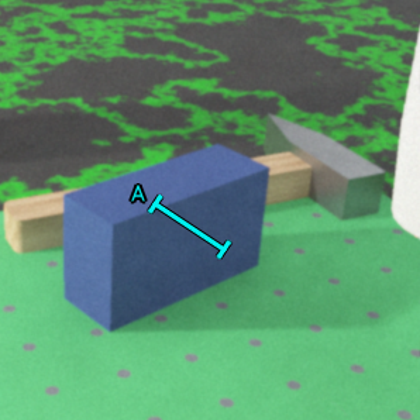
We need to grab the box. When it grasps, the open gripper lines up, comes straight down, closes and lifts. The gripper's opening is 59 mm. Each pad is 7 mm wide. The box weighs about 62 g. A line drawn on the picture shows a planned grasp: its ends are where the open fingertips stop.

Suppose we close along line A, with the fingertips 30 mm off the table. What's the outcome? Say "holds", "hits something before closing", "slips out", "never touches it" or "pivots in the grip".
holds
